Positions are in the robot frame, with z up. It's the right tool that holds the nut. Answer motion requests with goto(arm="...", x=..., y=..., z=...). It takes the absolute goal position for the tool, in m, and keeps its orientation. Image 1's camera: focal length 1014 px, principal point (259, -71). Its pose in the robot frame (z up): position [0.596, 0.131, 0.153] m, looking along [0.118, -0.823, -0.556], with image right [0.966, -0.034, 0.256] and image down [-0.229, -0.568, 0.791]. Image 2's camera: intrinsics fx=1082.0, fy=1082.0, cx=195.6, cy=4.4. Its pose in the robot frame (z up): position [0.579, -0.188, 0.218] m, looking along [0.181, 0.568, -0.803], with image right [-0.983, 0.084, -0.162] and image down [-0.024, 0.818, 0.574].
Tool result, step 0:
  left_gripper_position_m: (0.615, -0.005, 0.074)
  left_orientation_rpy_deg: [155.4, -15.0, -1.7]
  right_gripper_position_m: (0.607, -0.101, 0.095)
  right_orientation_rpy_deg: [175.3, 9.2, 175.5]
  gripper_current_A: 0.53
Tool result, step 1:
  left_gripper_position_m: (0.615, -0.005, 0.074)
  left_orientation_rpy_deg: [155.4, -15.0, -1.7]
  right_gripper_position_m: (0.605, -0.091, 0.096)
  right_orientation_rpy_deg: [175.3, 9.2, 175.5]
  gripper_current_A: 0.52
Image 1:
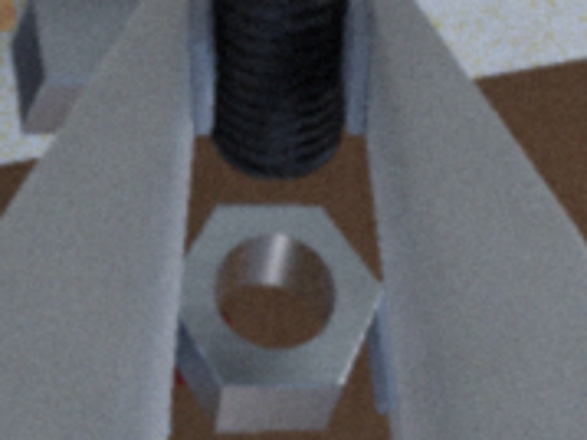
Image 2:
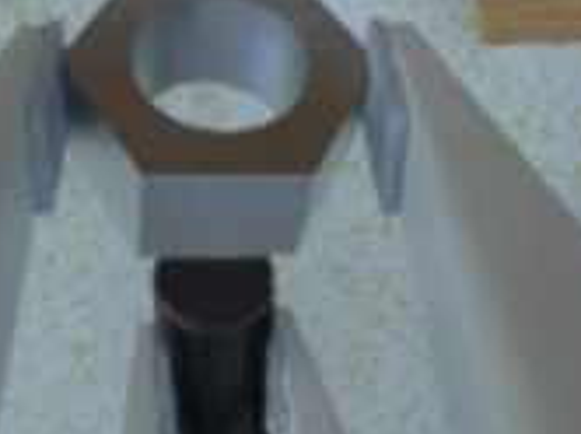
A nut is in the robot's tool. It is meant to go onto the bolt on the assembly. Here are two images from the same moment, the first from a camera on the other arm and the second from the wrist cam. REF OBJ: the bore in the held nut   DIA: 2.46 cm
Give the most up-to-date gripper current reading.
0.52 A

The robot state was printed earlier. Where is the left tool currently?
(0.615, -0.005, 0.074)

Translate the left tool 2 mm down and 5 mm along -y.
goto(arm="left", x=0.615, y=-0.010, z=0.072)

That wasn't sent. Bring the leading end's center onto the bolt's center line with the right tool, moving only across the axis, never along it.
goto(arm="right", x=0.605, y=-0.092, z=0.091)
